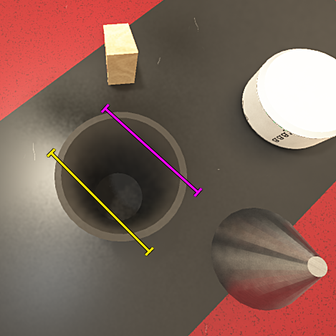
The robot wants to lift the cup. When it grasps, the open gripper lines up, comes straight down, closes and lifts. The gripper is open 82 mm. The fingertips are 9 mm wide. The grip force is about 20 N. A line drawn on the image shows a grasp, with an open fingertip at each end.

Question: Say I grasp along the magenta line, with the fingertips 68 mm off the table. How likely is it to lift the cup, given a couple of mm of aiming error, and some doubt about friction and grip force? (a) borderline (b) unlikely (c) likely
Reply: b
